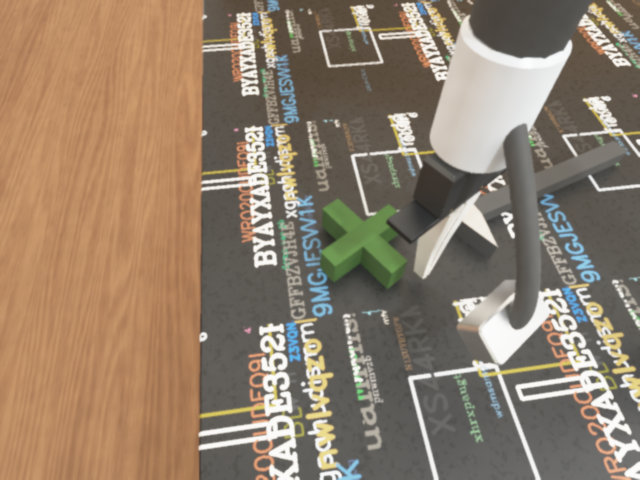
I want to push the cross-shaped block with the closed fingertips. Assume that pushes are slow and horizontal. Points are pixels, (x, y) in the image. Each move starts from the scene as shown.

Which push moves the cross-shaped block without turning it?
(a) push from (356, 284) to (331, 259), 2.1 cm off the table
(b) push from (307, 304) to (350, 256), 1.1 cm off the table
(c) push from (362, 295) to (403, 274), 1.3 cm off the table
(b)
